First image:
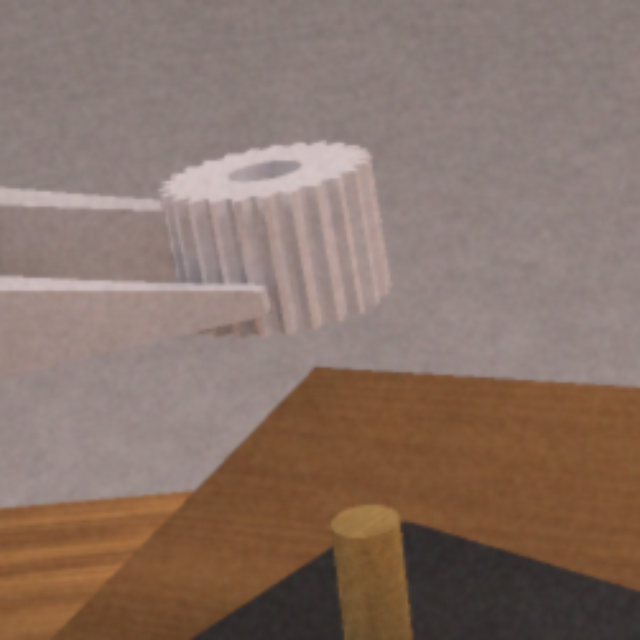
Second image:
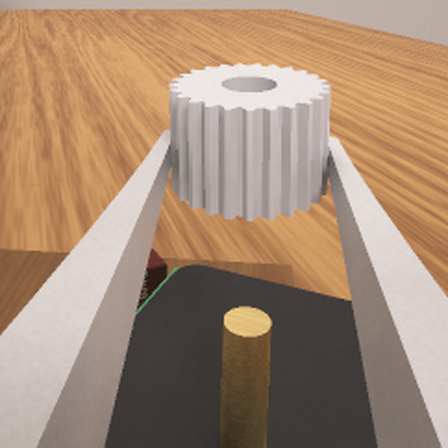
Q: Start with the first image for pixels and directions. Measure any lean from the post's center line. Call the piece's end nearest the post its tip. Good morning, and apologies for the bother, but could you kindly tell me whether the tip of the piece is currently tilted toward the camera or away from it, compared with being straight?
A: Toward

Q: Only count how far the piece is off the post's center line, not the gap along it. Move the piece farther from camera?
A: No

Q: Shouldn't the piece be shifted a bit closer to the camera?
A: Yes

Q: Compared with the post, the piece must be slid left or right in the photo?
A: Right

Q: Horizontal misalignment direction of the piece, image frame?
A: left

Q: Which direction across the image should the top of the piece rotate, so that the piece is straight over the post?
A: Right

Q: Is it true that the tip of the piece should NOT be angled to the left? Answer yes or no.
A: no
